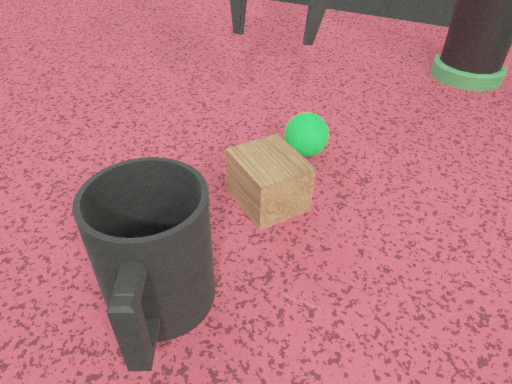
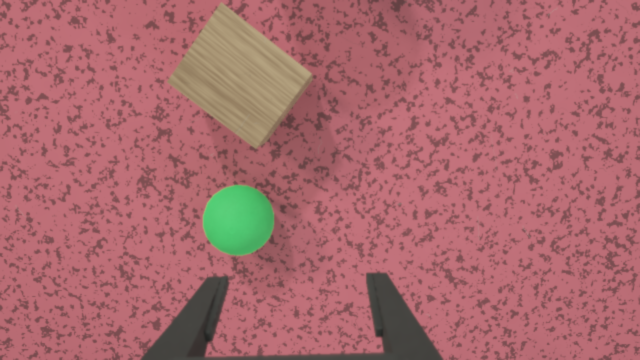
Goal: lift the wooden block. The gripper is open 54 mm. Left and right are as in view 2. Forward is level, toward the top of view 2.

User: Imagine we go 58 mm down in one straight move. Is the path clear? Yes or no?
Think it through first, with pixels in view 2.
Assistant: Path of the gripper's tip: [297, 278] to [302, 233]
Height above the table: 105 mm to 47 mm
Nothing is in the way.
Answer: Yes
